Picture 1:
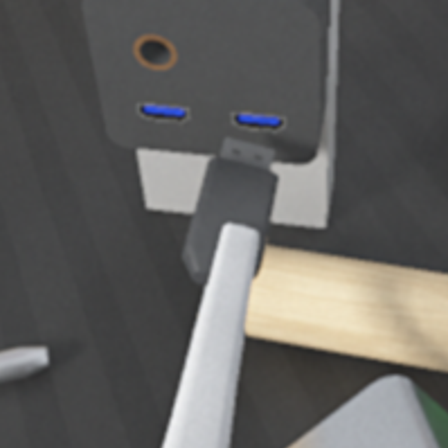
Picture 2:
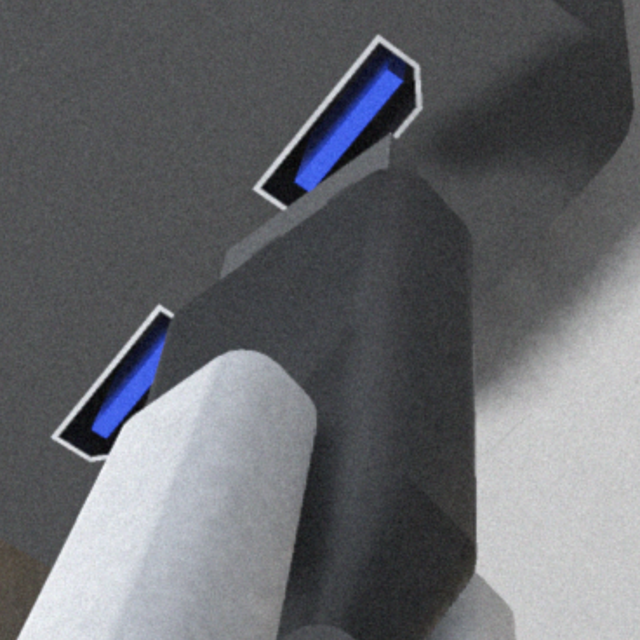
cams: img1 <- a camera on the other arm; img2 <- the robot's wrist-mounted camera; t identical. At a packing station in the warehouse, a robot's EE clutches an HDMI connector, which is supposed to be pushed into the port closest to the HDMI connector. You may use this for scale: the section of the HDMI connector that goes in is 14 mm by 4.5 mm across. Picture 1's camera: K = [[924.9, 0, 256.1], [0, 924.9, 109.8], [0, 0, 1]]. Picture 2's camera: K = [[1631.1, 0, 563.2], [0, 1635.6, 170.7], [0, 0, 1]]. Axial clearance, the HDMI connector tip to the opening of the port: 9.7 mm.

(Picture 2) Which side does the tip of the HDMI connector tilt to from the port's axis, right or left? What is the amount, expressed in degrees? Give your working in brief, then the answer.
Tip at [330, 214]
20 mm back along its center line: [304, 389]
If it were straight, that would be at [285, 378]
The difference has a component of 22.2 px right
At about 18.31 px/mm, that's 22.2 / 18.31 = 1.2 mm
Its rear end leans asin(1.2 / 20) = 3° that way, so its tip points left
=> left, 3 deg

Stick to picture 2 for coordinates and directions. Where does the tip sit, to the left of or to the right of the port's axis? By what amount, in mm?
right, 0.4 mm

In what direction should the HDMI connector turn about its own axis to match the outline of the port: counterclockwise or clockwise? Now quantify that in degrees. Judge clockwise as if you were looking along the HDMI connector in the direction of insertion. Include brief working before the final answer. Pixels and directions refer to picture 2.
Across its tip, its midline runs from [308, 190] to [352, 237]
Matched to the port, that would run from [302, 196] to [358, 232]
So it's rolled about 14° clockwise
=> counterclockwise, 14 deg

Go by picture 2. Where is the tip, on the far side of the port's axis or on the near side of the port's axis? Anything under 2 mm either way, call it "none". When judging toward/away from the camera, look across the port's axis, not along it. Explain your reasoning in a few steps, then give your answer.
Picture 2: tip at [330, 214], port at [346, 136]
Picture 1: tip at [248, 147], port at [258, 122]
Let g be the gap along the axis, d the offset away from picture 2's camera, and s the offset to the right in picture 2
s ≈ 0.4 mm
In picture 2 it looks 5.2 mm out along the axis: 0.42 g + 0.91 d = 5.2
In picture 1 it looks 7.5 mm out along the axis: 0.7 g + 0.4 d + 0.59 s = 7.5
Solving: g = 9.7 mm, d = 1.3 mm
=> none

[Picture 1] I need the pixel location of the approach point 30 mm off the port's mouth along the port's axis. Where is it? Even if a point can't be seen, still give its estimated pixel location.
[238, 200]

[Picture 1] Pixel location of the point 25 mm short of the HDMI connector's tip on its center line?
[231, 220]

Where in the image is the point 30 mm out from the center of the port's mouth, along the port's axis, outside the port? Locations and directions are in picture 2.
[282, 360]

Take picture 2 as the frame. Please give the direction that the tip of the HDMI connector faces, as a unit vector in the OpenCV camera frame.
[-0.06, -0.46, 0.89]

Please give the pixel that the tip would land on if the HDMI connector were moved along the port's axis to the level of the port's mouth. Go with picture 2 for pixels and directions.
[347, 153]

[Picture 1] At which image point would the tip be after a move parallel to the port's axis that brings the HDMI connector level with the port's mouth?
[254, 124]

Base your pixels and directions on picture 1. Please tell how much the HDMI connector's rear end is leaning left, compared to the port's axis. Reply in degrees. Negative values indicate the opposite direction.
-1

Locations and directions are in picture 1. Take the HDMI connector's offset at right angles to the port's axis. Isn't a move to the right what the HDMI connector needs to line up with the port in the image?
Yes

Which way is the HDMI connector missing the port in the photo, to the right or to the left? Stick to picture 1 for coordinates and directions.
It's missing it to the left.

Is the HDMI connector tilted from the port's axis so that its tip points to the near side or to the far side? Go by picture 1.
near side

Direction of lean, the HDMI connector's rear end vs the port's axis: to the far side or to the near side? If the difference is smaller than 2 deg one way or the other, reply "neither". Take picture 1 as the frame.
far side
